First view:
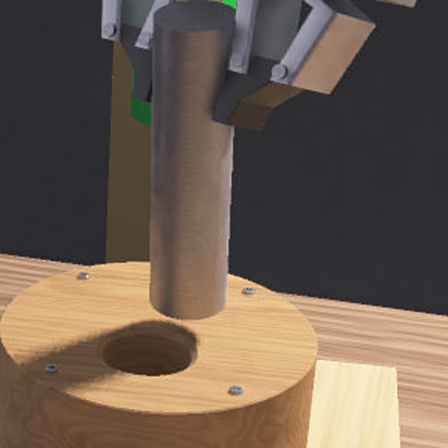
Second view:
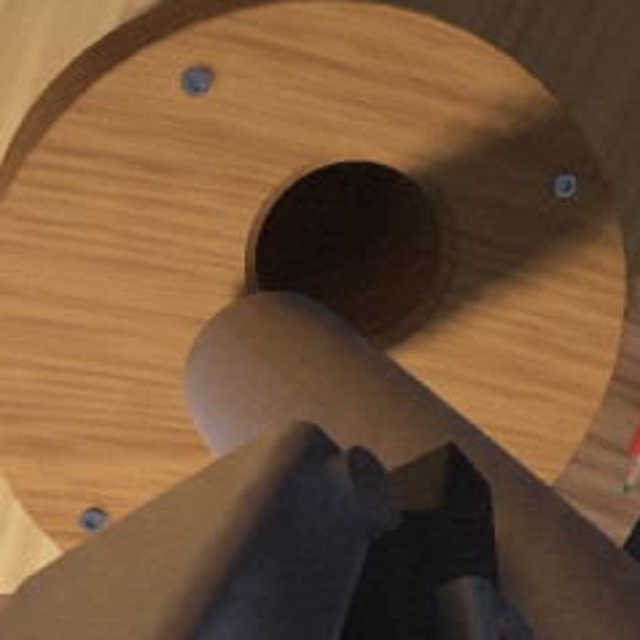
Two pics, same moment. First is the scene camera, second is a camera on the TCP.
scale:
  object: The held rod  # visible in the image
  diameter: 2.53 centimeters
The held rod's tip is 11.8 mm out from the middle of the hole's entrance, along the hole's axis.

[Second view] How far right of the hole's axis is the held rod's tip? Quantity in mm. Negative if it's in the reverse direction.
-16.1
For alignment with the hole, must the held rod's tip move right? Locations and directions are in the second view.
yes
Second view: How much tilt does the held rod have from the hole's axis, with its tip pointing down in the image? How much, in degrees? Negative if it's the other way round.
4.9
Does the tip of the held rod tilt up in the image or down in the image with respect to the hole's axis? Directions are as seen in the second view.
down
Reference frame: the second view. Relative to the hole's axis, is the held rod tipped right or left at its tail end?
right
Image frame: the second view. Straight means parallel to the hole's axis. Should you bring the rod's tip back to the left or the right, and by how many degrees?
The right, 3.1°
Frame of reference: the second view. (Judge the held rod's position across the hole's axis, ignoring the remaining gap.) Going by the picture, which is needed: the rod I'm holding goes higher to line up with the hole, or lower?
higher
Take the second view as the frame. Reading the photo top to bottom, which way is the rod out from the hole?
Toward the bottom
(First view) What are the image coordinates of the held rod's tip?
[187, 299]
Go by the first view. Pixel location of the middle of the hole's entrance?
[146, 350]
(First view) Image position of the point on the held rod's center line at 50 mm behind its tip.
[191, 171]
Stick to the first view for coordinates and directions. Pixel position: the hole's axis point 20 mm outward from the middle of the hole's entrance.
[149, 298]
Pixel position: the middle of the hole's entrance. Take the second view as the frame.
[354, 257]
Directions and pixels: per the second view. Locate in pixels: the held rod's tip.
[270, 376]
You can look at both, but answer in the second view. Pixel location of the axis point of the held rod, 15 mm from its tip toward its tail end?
[299, 410]
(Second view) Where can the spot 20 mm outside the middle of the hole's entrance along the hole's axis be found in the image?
[395, 298]
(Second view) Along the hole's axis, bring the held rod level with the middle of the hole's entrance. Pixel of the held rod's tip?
[253, 347]
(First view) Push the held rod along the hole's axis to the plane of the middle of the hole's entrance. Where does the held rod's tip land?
[185, 329]
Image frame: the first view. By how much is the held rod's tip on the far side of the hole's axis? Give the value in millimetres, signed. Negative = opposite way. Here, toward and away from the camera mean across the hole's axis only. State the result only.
16.3
